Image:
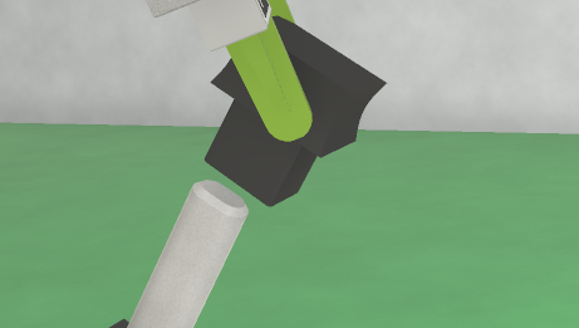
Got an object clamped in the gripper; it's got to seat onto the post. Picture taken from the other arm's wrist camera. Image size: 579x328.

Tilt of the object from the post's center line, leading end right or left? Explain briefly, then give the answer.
Leading end at (251, 176)
30 mm back along its center line: (295, 91)
If it were straight, that would be at (292, 90)
The difference has a component of 2.8 px right
At about 3.45 px/mm, that's 2.8 / 3.45 = 0.8 mm
Its rear end leans asin(0.8 / 30) = 2° that way, so its leading end points left
=> Left

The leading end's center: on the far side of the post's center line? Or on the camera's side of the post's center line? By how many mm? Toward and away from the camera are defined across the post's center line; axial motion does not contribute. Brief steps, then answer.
Leading end at (251, 176), post at (223, 193)
Gap along the axis ≈ 7.3 mm
Pushed straight on, it lands at (241, 197)
Its miss has a component of 4.6 px away from the camera
Scale that way ≈ 1.52 px/mm
Offset = 4.6 / 1.52 = 3.0 mm
=> Far side, 3.0 mm

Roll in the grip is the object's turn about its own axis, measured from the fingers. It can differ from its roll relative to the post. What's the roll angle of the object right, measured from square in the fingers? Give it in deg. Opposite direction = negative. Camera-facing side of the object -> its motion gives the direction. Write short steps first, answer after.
Across its leading end, its midline runs from (219, 153) to (284, 200)
Square in the fingers, that would run from (212, 159) to (289, 193)
So it's rolled about 27° left
=> -27

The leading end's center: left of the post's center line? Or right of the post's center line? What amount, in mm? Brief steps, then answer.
Leading end at (251, 176), post at (223, 193)
Gap along the axis ≈ 7.3 mm
Pushed straight on, it lands at (241, 197)
Its miss has a component of 18.1 px right
Scale that way ≈ 3.37 px/mm
Offset = 18.1 / 3.37 = 5.4 mm
=> Right, 5.4 mm

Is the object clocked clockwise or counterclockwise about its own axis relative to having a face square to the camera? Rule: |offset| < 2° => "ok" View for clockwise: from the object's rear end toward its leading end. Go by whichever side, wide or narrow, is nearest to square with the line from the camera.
Clockwise

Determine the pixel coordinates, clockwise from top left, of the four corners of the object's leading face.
(202, 159), (234, 147), (299, 192), (269, 208)

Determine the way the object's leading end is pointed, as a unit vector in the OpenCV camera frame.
[-0.46, 0.86, 0.24]

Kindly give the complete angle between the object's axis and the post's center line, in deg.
2°
